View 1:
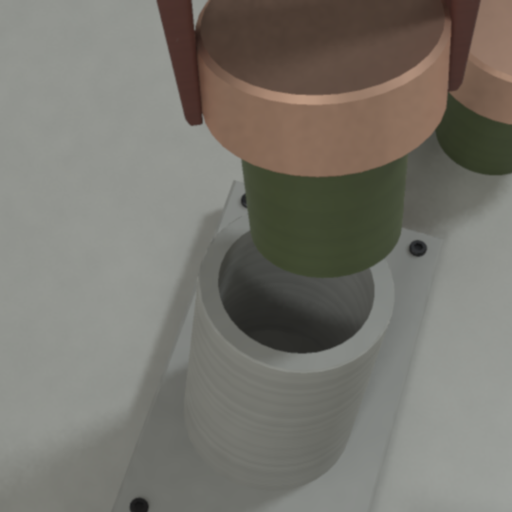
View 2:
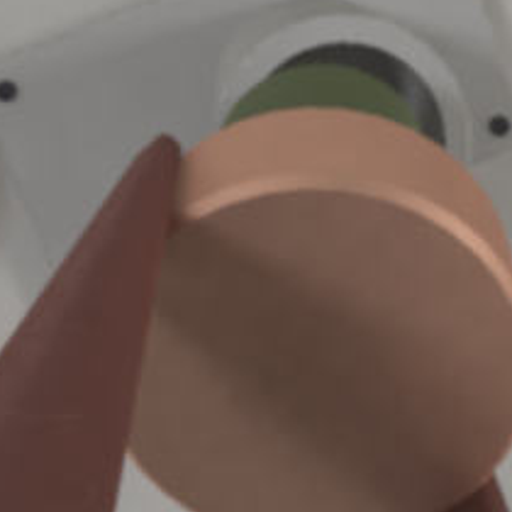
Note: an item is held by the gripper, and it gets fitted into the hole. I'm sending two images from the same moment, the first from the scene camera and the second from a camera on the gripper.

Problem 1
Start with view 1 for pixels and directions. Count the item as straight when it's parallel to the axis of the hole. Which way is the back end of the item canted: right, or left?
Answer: It's canted left.
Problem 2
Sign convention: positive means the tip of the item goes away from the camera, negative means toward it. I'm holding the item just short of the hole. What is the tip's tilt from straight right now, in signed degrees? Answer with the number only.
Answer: -11.2
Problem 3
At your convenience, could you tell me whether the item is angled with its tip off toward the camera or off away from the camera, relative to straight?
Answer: Toward
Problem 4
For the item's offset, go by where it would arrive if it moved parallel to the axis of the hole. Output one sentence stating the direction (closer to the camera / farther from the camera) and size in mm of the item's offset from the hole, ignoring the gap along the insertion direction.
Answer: The item is 3.7 mm farther from the camera.
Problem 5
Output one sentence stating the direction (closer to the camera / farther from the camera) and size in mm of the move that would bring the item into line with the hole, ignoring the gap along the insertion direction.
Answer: Move it 3.7 mm closer to the camera.
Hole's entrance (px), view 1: (296,284)
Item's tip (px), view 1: (325,224)
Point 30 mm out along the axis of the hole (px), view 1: (316,194)
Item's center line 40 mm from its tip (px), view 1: (321,45)
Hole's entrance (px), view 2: (343,145)
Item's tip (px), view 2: (321,162)
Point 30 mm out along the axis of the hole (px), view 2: (369,192)
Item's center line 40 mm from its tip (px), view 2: (315,346)
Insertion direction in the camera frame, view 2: [-0.08, -0.08, 0.99]
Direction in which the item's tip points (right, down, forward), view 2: [0.02, -0.32, 0.95]
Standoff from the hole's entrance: 16.4 mm
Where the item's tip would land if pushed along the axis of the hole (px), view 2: (311,139)
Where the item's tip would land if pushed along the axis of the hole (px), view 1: (313,271)
